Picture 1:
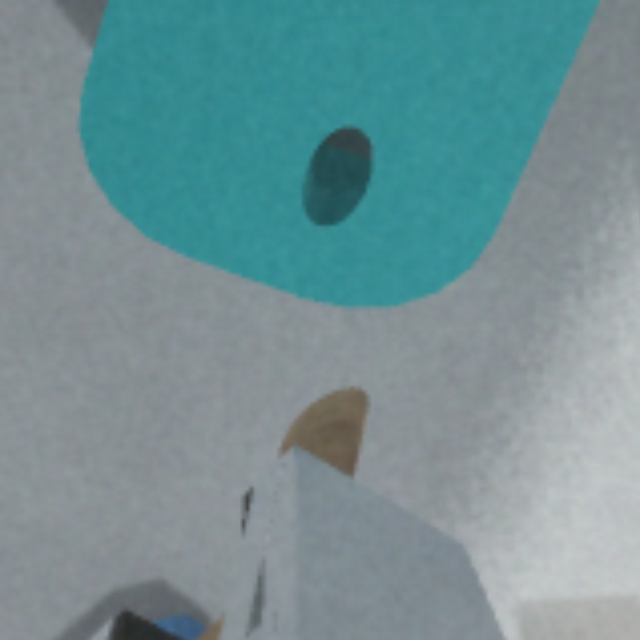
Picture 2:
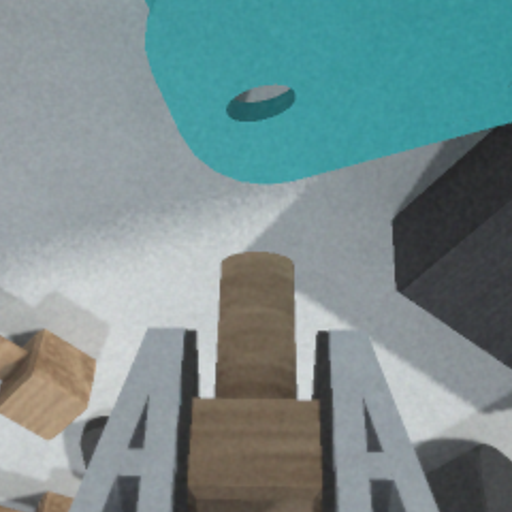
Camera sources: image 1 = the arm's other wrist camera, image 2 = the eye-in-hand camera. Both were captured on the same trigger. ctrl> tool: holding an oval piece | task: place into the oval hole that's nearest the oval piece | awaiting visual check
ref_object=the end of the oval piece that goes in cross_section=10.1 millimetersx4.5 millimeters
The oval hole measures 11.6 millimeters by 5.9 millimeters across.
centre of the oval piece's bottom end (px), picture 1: [324, 427]
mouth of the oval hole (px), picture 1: [337, 177]
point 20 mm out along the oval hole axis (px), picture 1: [304, 298]
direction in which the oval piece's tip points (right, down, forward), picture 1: [0.12, -0.55, 0.83]
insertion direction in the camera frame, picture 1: [0.14, -0.58, 0.80]
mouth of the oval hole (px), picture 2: [260, 103]
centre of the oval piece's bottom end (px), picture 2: [257, 264]
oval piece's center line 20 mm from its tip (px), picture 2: [256, 361]
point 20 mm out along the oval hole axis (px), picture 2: [254, 175]
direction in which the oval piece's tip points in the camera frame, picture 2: [0.03, -0.65, 0.76]
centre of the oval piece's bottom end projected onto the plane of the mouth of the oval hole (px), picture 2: [268, 126]
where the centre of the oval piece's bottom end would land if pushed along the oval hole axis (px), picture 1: [380, 195]
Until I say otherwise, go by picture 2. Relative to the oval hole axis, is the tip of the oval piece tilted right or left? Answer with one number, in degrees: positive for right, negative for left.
-2
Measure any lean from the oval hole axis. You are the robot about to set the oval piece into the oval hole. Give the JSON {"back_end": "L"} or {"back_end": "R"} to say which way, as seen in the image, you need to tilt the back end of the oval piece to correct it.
{"back_end": "L"}
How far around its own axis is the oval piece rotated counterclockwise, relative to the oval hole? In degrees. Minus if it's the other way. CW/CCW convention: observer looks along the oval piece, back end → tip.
-20
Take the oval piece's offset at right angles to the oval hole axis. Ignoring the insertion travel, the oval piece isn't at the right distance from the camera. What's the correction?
Bring it closer to the camera.
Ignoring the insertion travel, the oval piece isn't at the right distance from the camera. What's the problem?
It's too far from the camera.
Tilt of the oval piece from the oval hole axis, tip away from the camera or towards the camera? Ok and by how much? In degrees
1 deg away
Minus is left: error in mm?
1.5 mm
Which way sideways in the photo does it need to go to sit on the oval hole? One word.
left
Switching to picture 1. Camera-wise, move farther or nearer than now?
Nearer
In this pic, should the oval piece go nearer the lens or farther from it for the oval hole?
Nearer
